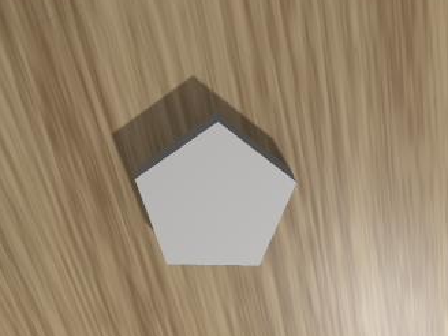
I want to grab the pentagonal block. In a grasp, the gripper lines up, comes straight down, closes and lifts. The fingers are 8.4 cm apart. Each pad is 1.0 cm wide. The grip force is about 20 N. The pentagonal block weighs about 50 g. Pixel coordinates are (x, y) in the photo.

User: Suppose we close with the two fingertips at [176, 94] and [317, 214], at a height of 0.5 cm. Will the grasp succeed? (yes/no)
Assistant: yes
